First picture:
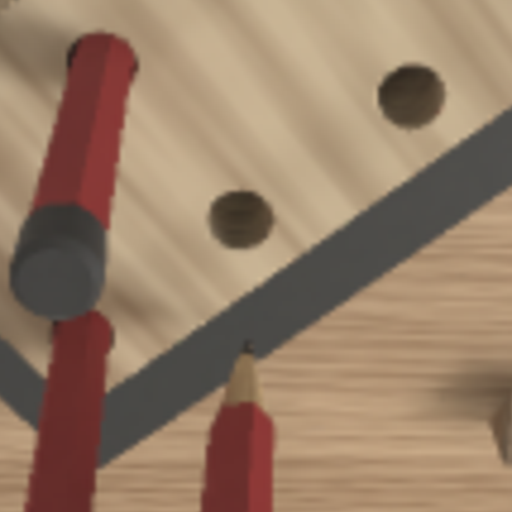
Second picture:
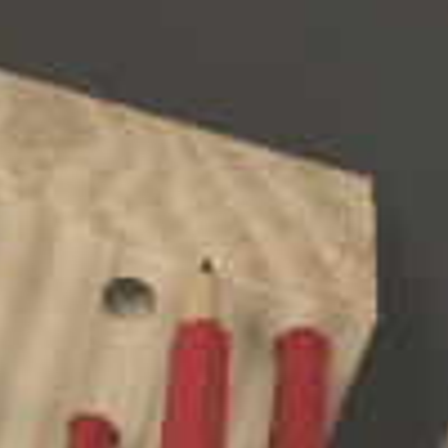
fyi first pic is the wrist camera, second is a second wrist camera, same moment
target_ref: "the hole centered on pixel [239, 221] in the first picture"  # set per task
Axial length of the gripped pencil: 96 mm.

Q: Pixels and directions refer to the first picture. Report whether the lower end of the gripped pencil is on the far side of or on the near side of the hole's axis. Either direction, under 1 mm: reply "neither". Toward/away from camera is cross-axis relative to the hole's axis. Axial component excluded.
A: far side
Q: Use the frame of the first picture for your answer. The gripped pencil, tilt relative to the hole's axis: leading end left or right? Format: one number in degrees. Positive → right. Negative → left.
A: 5
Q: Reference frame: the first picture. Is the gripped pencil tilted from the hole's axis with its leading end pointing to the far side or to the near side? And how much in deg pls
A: near side, 1°
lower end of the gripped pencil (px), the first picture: (247, 342)
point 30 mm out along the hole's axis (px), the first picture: (246, 320)
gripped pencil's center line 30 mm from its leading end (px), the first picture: (239, 459)
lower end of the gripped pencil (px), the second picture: (207, 261)
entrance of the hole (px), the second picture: (129, 302)
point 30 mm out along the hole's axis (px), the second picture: (98, 402)
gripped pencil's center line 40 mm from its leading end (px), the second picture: (194, 415)
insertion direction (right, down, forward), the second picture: [0.06, -0.41, 0.91]
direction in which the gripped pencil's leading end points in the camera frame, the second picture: [0.00, -0.46, 0.89]
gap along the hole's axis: 5 mm
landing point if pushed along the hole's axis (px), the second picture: (210, 247)
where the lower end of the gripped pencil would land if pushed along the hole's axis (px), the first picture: (246, 326)
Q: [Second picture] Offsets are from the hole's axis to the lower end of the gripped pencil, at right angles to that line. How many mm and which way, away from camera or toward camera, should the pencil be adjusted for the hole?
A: 15 mm away from the camera.
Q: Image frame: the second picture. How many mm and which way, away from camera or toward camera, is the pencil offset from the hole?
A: 15 mm toward the camera.
